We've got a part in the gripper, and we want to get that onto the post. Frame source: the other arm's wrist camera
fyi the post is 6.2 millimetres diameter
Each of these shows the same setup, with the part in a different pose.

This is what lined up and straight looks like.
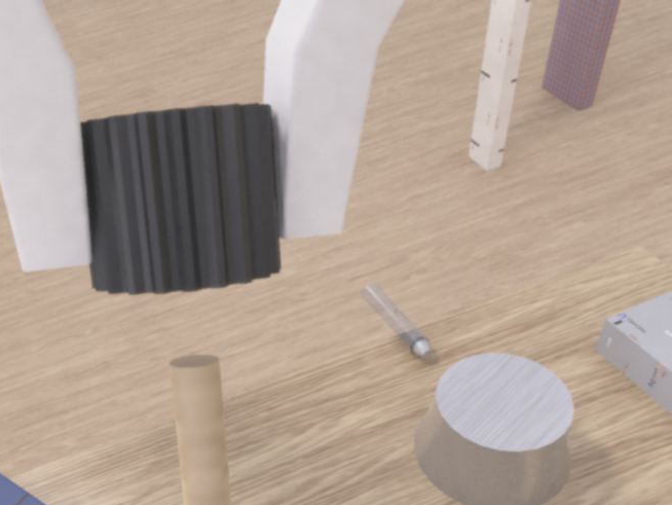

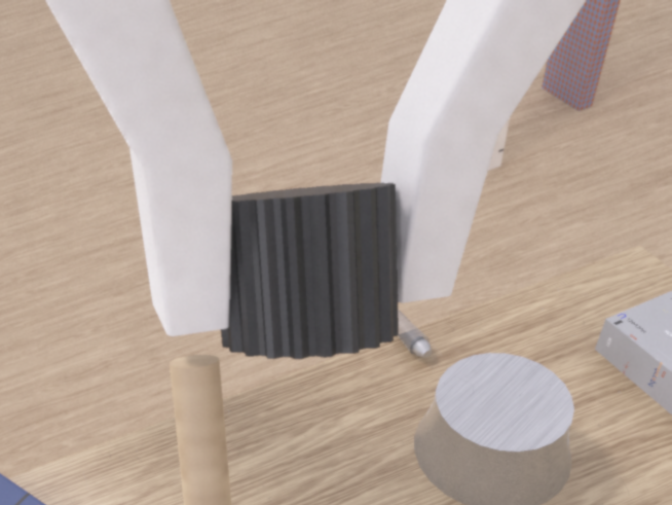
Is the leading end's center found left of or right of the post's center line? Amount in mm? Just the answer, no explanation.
Right, 14.7 mm
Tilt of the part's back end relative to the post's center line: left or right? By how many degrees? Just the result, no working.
0°
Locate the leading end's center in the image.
[308, 336]

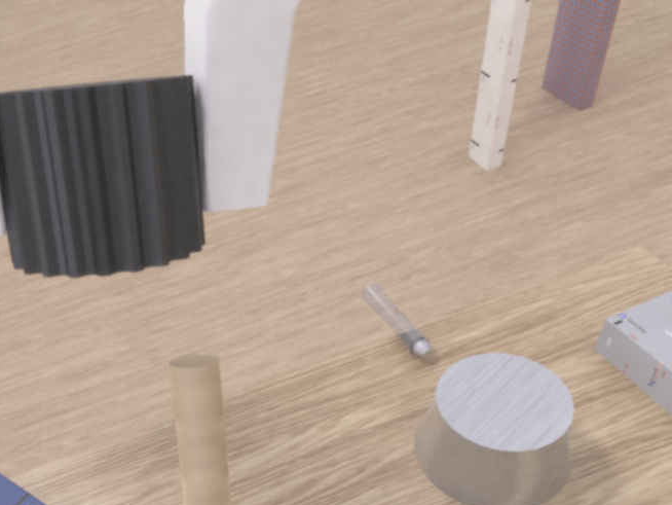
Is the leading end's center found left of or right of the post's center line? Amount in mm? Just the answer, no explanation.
Left, 8.9 mm
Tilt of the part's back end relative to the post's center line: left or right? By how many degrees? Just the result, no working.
0°
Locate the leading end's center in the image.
[109, 251]

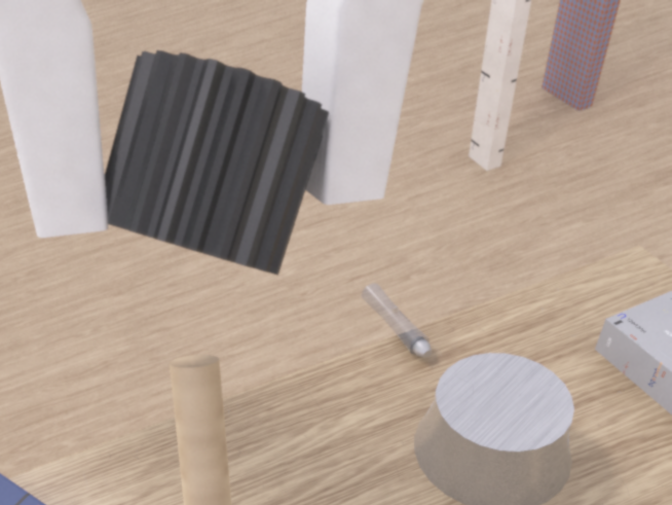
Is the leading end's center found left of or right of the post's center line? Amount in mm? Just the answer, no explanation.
Right, 0.3 mm
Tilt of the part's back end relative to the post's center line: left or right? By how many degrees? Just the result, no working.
Right, 22°
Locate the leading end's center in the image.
[185, 246]

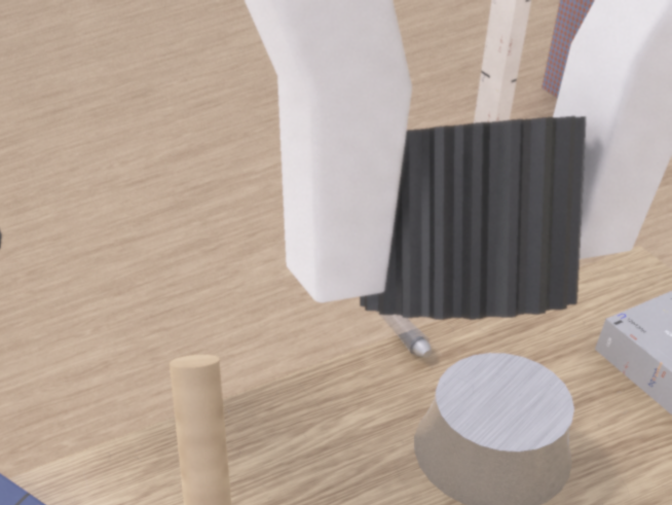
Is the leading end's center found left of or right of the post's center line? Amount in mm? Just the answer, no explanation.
Right, 31.7 mm
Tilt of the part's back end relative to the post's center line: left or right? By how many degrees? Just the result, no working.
Right, 1°
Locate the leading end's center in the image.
[463, 301]

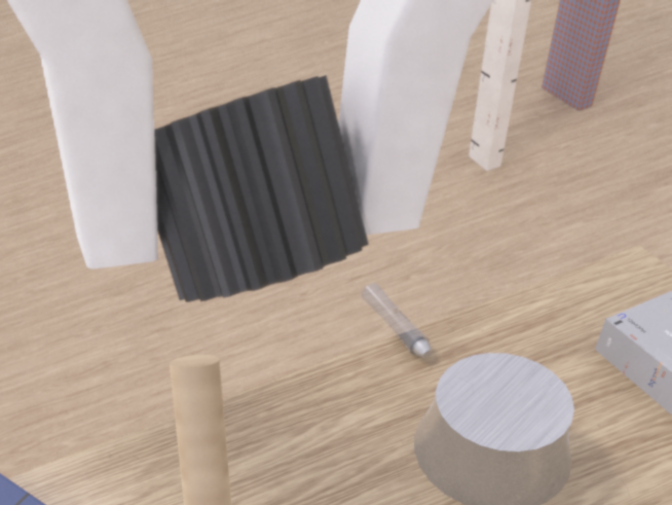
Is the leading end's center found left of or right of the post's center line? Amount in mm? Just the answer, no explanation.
Right, 10.2 mm
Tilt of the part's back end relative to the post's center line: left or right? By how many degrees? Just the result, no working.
Left, 12°
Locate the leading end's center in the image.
[271, 269]

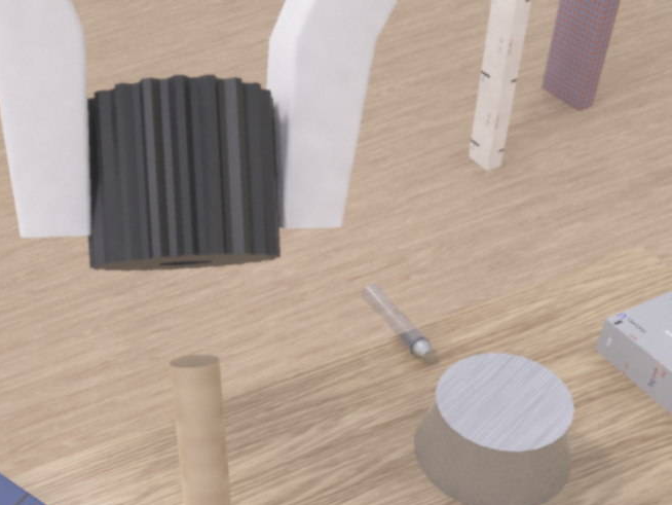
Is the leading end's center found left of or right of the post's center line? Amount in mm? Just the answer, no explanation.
0.0 mm
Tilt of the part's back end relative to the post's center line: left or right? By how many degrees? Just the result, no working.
Right, 2°
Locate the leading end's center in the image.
[185, 263]

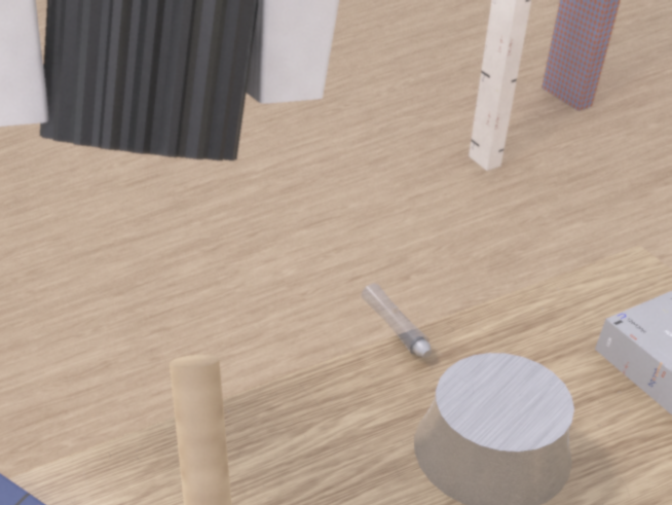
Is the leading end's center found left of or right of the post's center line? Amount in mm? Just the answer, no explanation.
Left, 4.0 mm
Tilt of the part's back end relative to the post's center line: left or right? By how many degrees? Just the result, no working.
Right, 12°
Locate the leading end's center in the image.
[139, 147]
